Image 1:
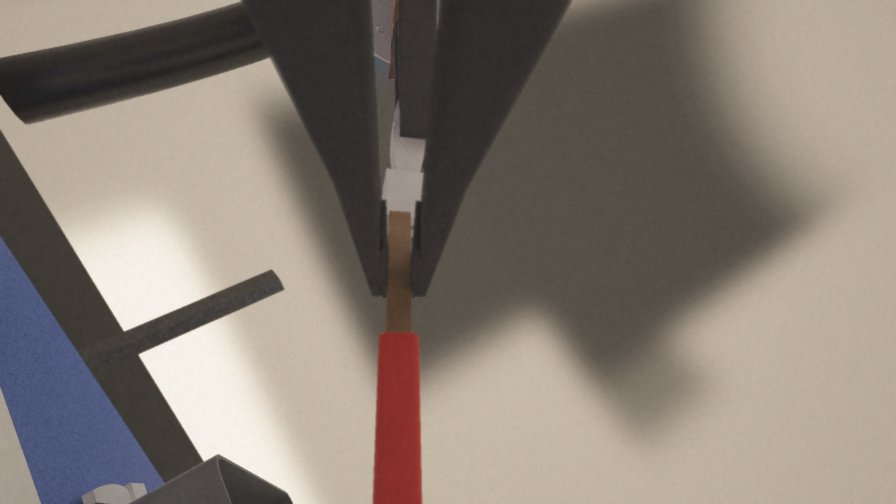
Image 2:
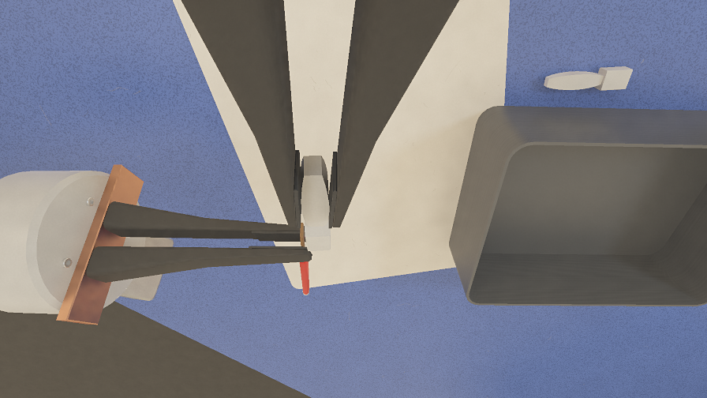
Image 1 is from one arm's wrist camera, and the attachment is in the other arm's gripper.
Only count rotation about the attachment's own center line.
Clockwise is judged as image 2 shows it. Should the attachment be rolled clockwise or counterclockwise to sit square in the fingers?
clockwise
